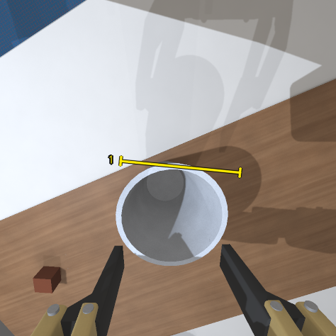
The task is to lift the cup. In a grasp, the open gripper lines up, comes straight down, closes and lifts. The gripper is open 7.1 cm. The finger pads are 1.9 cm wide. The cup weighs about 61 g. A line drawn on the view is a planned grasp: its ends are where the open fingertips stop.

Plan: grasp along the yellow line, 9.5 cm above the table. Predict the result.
It slips out as the fingers close.
